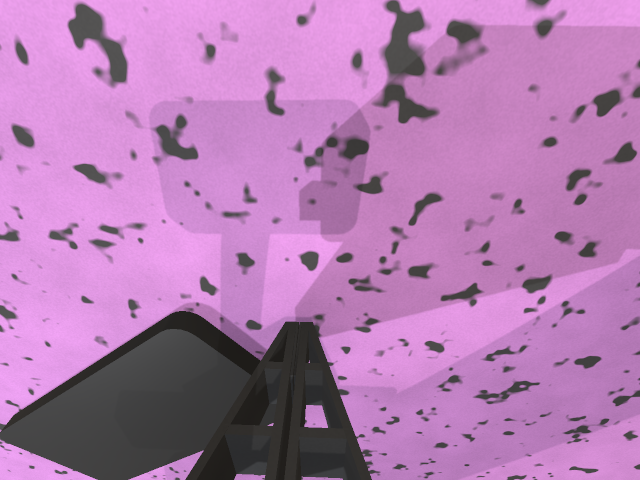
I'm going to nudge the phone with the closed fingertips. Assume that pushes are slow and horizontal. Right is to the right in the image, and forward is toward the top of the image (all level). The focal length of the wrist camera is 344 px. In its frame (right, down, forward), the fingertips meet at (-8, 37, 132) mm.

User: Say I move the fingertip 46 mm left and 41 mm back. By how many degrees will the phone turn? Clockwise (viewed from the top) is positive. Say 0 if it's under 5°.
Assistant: 0
